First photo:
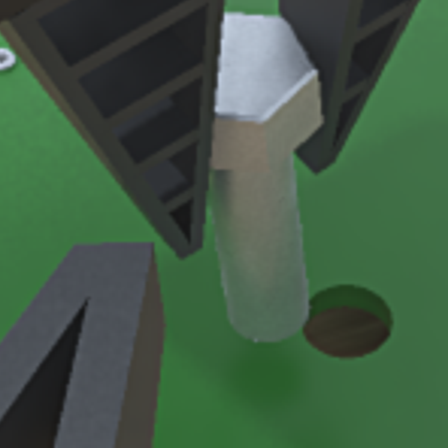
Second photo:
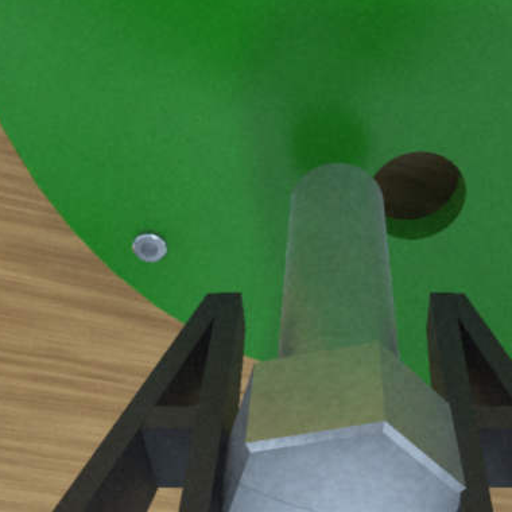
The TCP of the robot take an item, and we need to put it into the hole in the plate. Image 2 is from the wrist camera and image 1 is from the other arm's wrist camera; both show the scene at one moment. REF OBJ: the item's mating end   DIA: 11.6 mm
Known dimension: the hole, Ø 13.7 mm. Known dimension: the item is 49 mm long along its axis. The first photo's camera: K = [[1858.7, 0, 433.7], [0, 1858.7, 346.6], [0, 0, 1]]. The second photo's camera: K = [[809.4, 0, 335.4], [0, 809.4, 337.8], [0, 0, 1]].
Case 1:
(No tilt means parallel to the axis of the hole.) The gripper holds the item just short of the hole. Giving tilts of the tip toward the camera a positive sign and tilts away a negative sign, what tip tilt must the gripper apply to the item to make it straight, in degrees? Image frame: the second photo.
+3°
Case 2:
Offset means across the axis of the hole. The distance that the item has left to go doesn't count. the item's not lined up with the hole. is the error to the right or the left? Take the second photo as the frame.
to the left
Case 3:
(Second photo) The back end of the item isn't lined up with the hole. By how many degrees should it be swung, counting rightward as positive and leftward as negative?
+3°
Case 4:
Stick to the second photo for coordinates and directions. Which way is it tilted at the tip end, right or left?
right
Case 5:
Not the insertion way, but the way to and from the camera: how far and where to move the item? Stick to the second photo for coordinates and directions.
6.0 mm farther from the camera
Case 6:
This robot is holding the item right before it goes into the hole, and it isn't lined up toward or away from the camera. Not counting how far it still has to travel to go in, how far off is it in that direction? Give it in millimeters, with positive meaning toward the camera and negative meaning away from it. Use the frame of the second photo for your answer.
+6.0 mm
